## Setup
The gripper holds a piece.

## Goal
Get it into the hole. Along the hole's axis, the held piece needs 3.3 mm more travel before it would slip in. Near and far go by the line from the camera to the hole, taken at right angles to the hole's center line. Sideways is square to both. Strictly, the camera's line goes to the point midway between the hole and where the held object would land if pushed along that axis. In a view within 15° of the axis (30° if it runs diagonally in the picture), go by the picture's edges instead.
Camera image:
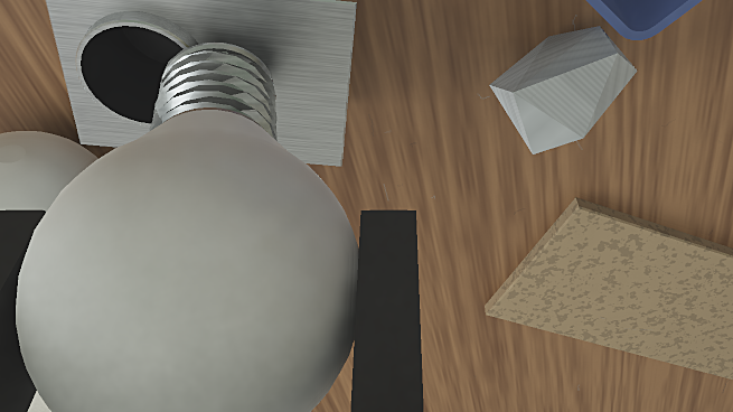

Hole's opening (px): (141, 77)
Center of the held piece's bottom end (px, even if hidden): (219, 87)
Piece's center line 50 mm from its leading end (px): (204, 253)
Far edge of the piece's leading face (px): (201, 124)
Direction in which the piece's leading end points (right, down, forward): [-0.15, -0.63, 0.76]
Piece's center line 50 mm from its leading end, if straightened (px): (159, 255)
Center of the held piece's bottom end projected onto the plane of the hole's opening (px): (222, 79)
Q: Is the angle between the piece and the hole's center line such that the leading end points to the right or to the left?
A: Left
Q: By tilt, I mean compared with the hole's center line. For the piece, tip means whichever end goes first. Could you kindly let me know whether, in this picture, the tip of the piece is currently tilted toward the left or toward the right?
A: The tip is tilted toward the left.
